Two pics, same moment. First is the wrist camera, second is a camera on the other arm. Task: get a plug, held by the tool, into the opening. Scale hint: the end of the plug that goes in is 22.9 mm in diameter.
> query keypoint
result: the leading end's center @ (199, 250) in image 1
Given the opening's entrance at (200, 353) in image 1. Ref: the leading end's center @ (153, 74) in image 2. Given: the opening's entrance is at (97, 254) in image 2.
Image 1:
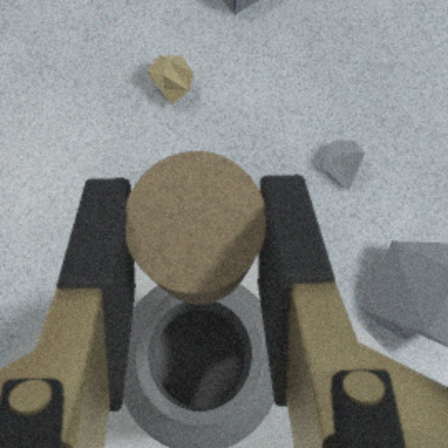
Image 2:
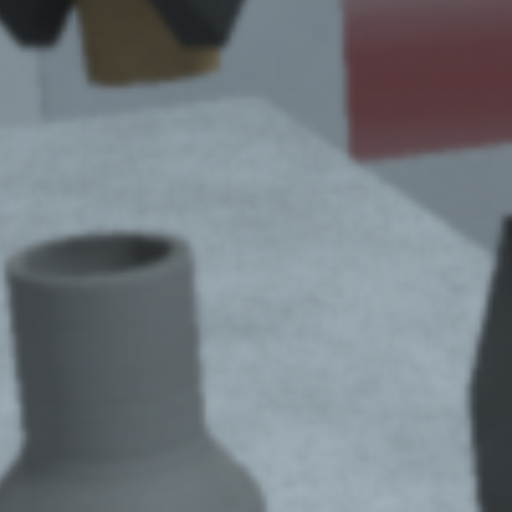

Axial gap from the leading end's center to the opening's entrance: 25 mm
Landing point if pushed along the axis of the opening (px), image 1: (199, 267)

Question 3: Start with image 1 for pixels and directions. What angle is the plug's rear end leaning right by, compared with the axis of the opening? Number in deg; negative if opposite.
-2
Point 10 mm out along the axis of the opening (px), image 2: (92, 193)

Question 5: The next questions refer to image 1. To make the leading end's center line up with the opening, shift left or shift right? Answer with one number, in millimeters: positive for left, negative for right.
0
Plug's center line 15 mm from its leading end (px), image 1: (197, 235)
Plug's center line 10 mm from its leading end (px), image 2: (147, 11)
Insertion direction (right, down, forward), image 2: [0.11, 0.94, 0.32]
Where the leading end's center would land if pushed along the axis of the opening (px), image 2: (164, 225)

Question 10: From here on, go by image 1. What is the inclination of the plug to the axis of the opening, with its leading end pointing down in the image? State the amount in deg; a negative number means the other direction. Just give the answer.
1

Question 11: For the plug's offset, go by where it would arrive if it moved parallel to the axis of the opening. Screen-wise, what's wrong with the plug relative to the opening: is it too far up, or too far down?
It's too far up on the screen.
